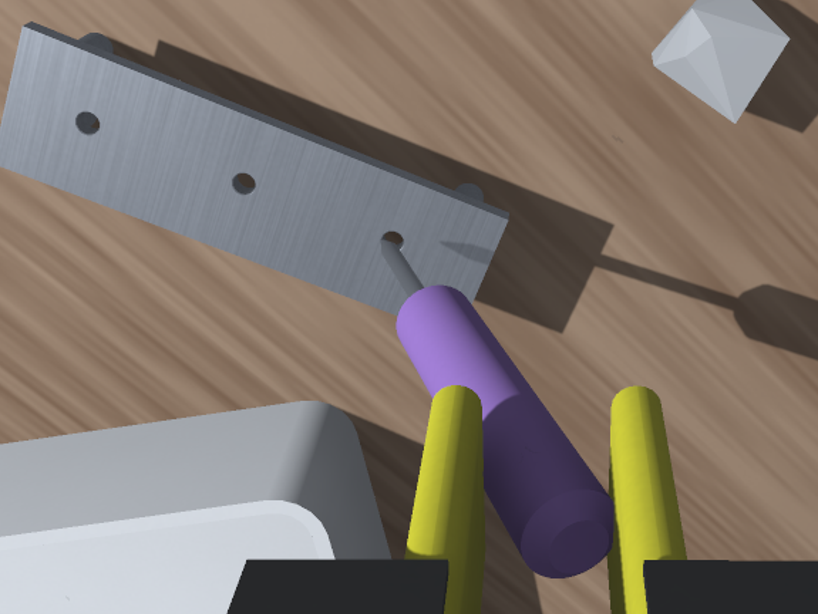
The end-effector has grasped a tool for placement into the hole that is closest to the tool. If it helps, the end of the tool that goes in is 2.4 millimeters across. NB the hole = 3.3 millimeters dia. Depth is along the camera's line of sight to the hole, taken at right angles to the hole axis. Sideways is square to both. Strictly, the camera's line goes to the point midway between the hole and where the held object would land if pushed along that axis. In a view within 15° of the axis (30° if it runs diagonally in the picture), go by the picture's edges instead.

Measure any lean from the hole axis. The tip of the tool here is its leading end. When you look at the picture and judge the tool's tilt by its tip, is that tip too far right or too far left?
The tip is too far left.
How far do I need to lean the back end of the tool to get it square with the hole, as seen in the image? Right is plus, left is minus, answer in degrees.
-20°
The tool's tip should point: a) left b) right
b
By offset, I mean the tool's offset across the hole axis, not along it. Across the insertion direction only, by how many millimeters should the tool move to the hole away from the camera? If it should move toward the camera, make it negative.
+3 mm
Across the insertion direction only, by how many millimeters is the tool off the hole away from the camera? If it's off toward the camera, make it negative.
-3 mm
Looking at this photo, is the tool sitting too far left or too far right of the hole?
It's sitting too far left.
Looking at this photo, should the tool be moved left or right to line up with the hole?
It should be moved right.
